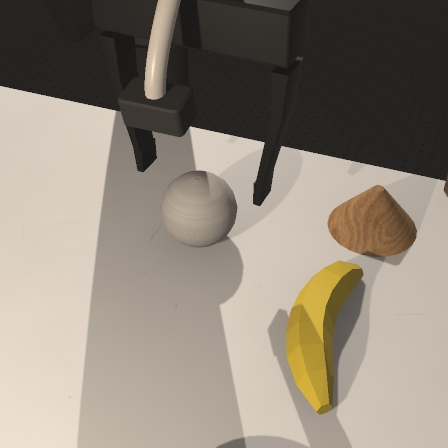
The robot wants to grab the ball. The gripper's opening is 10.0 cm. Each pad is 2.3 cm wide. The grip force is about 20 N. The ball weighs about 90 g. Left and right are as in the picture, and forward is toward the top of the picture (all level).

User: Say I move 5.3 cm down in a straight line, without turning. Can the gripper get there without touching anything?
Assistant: Yes.
